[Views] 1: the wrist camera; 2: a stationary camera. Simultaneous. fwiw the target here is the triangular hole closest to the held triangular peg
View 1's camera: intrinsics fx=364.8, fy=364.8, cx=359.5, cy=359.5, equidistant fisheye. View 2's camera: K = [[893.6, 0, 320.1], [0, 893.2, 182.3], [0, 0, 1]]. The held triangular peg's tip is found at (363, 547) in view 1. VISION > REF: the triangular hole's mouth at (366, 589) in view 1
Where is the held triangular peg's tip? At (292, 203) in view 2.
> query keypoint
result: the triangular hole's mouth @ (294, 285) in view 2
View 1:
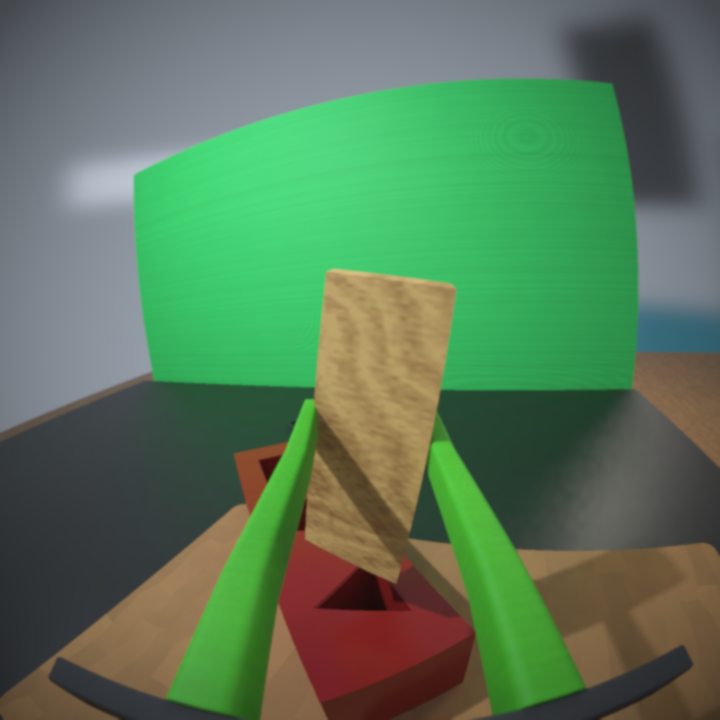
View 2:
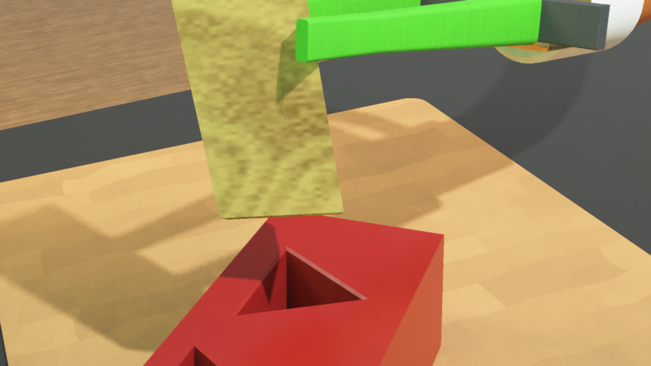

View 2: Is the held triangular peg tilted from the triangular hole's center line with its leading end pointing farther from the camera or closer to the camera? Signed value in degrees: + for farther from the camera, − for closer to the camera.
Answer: -9
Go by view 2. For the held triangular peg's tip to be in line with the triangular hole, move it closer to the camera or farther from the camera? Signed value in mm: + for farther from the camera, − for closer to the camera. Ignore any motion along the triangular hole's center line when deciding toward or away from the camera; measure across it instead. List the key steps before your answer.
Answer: View 2: leading end at (292, 203), triangular hole at (294, 285)
View 1: leading end at (363, 547), triangular hole at (366, 589)
Let g be the gap along the axis, d the offset away from view 2's camera, and s the offset to the right in view 2
s ≈ 1.0 mm
In view 2 it looks 27.3 mm out along the axis: 0.83 g + 0.56 d = 27.3
In view 1 it looks 19.0 mm out along the axis: 0.65 g - 0.54 d - 0.53 s = 19.0
Solving: g = 31.6 mm, d = 1.9 mm
Final answer: -1.9
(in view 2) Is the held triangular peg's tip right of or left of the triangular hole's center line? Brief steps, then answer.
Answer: Leading end at (292, 203), triangular hole at (294, 285)
Gap along the axis ≈ 31.6 mm
Pushed straight in, it lands at (297, 281)
Its miss has a component of 2.9 px right
Scale that way ≈ 2.84 px/mm
Offset = 2.9 / 2.84 = 1.0 mm
Final answer: right
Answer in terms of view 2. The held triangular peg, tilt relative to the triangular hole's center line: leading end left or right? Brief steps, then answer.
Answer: Leading end at (292, 203)
50 mm back along its center line: (265, 59)
If it were straight, that would be at (284, 63)
The difference has a component of 19.0 px left
At about 3.18 px/mm, that's 19.0 / 3.18 = 6.0 mm
Its tail end leans asin(6.0 / 50) = 7° that way, so its leading end points right
Final answer: right
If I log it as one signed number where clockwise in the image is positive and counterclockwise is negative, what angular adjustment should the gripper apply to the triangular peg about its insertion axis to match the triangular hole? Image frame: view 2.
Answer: -25°
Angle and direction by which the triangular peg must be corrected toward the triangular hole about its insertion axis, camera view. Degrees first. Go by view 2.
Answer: 25° counterclockwise
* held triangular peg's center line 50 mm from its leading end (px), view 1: (379, 447)
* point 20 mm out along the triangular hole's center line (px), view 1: (363, 562)
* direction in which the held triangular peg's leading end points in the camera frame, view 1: [-0.11, 0.97, 0.23]
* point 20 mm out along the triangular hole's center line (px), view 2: (291, 236)
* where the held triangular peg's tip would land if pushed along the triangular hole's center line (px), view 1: (368, 593)
